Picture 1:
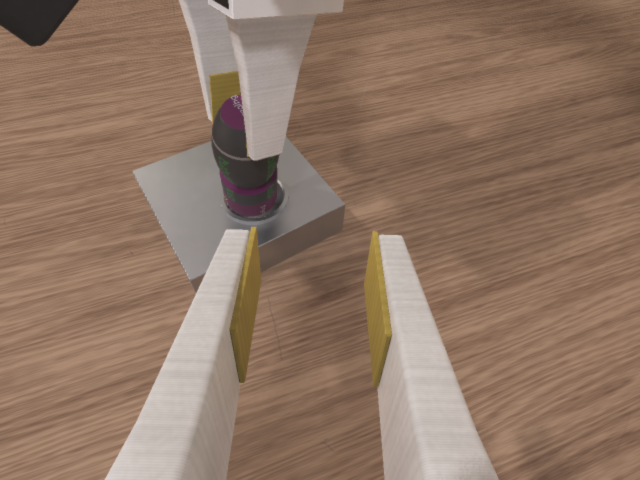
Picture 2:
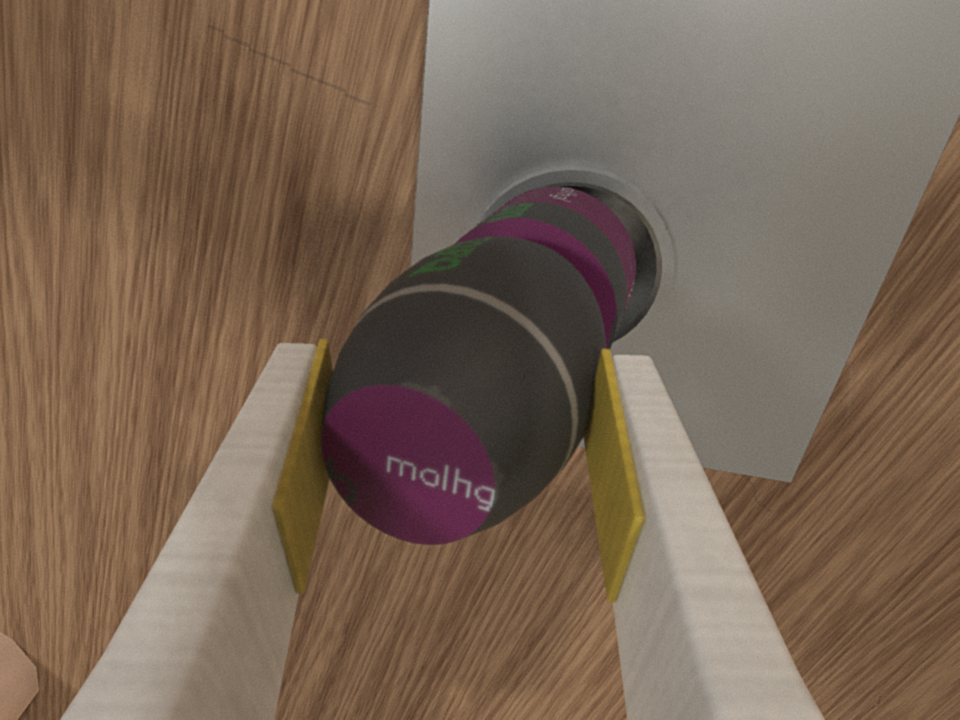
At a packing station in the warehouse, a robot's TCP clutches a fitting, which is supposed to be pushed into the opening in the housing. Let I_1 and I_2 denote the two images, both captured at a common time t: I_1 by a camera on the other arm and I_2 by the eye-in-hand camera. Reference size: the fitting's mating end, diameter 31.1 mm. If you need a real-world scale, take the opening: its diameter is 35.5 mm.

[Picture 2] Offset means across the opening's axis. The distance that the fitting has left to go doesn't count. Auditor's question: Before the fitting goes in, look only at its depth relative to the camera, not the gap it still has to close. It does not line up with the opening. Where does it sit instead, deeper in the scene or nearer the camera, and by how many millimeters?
Nearer the camera, 4 mm
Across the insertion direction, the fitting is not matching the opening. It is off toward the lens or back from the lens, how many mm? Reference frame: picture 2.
Toward the lens, 4 mm.
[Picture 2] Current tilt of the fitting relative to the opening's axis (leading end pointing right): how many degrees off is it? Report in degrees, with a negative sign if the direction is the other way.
+11
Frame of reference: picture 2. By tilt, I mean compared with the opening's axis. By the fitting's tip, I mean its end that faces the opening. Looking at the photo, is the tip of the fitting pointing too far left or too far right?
It's pointing too far right.
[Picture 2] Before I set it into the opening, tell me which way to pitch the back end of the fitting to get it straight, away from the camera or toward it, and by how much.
Away from the camera by 4°
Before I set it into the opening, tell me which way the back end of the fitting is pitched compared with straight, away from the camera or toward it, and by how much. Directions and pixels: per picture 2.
Toward the camera by 4°
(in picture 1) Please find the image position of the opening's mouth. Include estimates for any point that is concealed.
(254, 194)
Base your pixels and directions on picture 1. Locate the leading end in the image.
(250, 194)
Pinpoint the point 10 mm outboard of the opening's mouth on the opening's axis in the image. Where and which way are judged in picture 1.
(252, 183)
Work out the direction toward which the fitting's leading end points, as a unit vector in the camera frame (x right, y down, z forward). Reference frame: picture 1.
[-0.11, 0.40, 0.91]
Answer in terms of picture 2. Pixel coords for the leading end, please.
(556, 265)
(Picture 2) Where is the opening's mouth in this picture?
(568, 273)
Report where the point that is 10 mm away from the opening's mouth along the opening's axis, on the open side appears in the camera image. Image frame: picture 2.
(567, 293)
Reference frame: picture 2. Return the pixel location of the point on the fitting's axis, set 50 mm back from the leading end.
(473, 376)
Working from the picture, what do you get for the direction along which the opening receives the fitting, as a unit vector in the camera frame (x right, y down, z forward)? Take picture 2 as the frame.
[0.13, -0.49, 0.86]
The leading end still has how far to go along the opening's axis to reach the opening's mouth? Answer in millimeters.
5 mm
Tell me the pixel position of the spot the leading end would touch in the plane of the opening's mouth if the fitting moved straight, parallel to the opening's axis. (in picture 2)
(557, 256)
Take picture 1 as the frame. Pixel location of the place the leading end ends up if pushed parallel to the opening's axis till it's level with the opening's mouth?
(251, 199)
